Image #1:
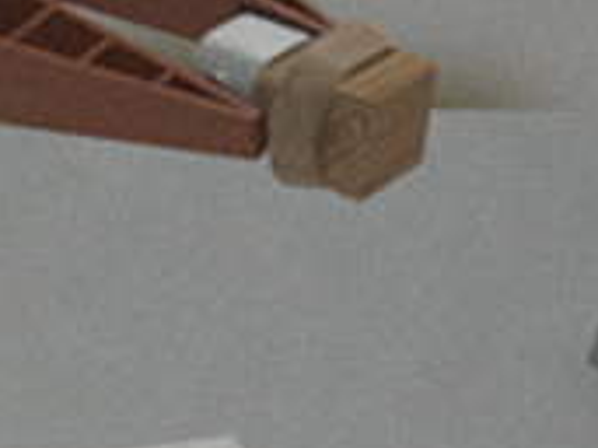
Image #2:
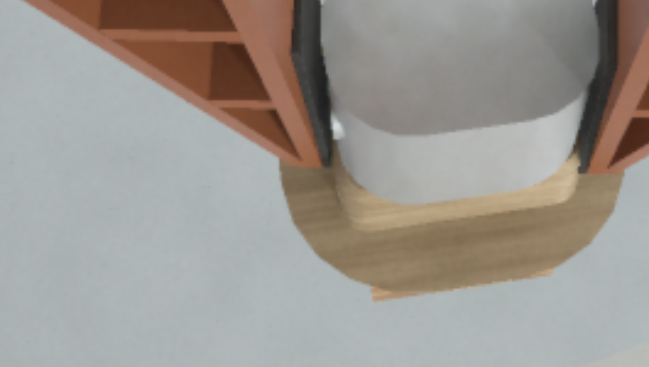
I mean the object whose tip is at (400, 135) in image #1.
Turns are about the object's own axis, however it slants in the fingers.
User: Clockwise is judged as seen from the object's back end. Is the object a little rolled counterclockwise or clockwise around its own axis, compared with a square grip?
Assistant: Counterclockwise
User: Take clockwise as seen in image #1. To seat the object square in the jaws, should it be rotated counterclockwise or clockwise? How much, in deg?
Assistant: Counterclockwise, 11°
